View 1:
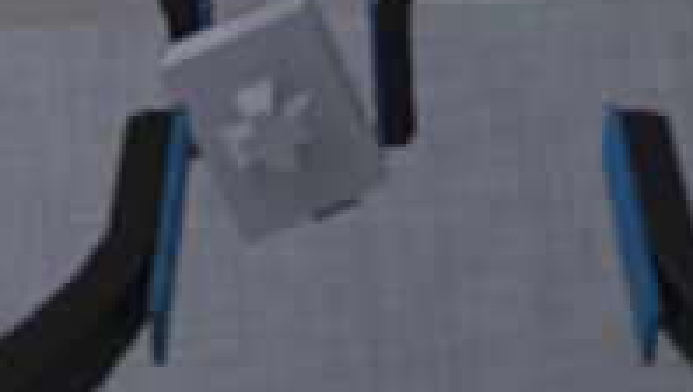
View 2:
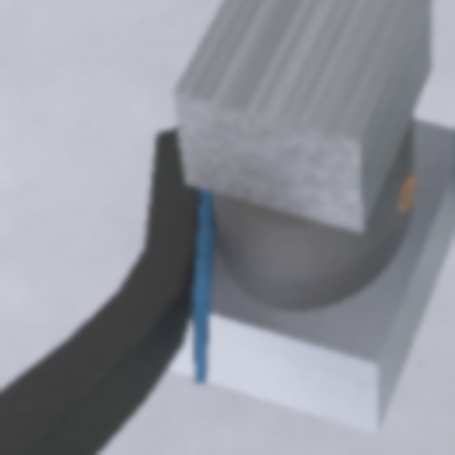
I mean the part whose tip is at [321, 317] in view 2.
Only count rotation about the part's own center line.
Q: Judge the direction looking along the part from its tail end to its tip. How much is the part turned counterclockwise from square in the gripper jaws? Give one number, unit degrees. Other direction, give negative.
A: -21
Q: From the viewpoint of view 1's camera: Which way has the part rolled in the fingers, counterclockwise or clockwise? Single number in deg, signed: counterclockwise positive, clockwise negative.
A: 21
